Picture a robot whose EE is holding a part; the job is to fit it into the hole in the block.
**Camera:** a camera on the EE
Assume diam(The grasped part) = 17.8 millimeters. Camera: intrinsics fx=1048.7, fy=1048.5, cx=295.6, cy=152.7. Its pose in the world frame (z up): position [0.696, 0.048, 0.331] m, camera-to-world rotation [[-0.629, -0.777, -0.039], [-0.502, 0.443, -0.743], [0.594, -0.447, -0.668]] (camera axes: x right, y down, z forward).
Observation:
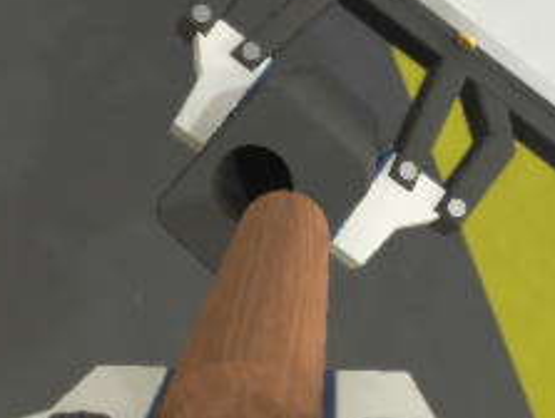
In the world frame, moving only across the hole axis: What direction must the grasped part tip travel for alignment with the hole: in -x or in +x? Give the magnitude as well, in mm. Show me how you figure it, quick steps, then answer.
Move right ≈ -9.7 mm, along [-0.63, -0.41, 0.66]
Move down in the image ≈ -5.6 mm, along [-0.77, 0.33, -0.54]
x: -9.7 × -0.63 + -5.6 × -0.77 = 10.4 mm
Answer: 10.4 mm +x
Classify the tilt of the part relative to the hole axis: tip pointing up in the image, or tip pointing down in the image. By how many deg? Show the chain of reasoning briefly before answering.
Tip at (284, 233)
50 mm back along its center line: (267, 308)
If it were straight, that would be at (241, 306)
The difference has a component of 1.6 px down in the image
At about 6.47 px/mm, that's 1.6 / 6.47 = 0.2 mm
Its tail end leans asin(0.2 / 50) = 0° that way
Answer: 0 deg
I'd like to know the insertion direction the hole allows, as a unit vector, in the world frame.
[0.00, -0.85, -0.52]
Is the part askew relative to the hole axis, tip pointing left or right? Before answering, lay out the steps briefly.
Tip at (284, 233)
50 mm back along its center line: (267, 308)
If it were straight, that would be at (241, 306)
The difference has a component of 25.2 px right
At about 6.61 px/mm, that's 25.2 / 6.61 = 3.8 mm
Its tail end leans asin(3.8 / 50) = 4° that way, so its tip points left
Answer: Left
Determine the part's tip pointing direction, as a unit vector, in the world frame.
[0.05, -0.82, -0.57]
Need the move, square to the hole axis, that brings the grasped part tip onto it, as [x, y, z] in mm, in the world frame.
[10.5, 2.1, -3.4]
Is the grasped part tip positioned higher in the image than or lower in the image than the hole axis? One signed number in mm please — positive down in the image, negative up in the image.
+5.6
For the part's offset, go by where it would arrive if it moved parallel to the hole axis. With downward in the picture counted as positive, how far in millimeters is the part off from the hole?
+5.6 mm
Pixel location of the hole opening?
(252, 185)
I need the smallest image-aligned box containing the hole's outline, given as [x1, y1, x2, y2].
[211, 144, 293, 226]
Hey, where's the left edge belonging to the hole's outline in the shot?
(211, 184)
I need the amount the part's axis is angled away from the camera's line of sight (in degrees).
13
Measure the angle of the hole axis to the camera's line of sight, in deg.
14
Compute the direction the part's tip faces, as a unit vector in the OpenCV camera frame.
[0.04, -0.15, 0.99]
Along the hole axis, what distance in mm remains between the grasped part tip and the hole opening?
Unclear from nearly end-on: about 5 to 28 mm. A side view would help.
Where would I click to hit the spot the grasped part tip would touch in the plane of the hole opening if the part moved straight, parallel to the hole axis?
(296, 212)
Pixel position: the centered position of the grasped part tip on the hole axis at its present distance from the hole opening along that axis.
(235, 204)
